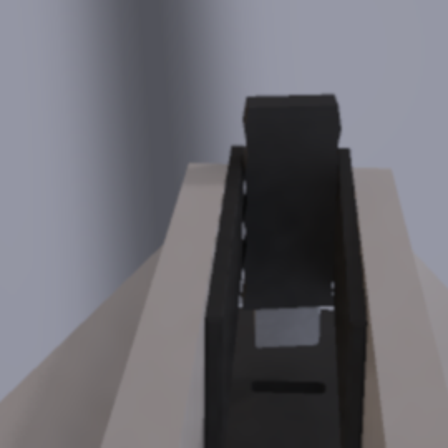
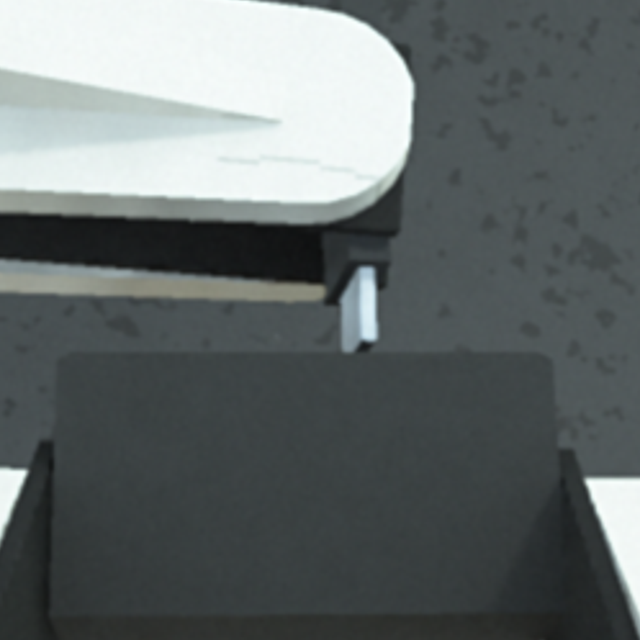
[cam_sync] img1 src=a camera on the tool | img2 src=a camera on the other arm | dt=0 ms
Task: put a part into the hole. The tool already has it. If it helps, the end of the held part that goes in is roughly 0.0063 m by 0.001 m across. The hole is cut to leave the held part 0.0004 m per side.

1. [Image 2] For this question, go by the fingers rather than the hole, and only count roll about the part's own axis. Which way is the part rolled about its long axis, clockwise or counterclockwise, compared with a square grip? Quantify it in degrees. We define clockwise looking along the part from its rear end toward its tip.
7° counterclockwise
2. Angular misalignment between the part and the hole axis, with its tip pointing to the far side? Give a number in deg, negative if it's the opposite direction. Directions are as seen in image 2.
0
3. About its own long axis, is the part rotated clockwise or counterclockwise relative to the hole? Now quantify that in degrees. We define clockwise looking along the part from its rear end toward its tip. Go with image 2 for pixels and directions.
7° counterclockwise
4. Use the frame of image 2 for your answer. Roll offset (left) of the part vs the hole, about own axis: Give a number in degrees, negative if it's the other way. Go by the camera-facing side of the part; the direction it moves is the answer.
-7
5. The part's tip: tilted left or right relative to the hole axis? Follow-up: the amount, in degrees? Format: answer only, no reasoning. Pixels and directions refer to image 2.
0°
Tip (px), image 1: (286, 343)
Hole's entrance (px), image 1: (288, 387)
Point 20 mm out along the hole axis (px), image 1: (293, 200)
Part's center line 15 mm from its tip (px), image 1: (289, 206)
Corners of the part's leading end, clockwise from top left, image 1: (253, 341), (317, 338), (319, 344), (254, 347)
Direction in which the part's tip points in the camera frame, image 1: [-0.02, 0.93, 0.36]
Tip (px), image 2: (359, 354)
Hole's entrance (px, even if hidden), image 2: (304, 390)
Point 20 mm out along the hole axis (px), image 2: (299, 106)
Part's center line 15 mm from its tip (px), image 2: (352, 142)
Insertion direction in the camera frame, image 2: [0.01, 0.94, -0.34]
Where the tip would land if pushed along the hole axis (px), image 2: (360, 391)
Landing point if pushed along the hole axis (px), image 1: (285, 364)
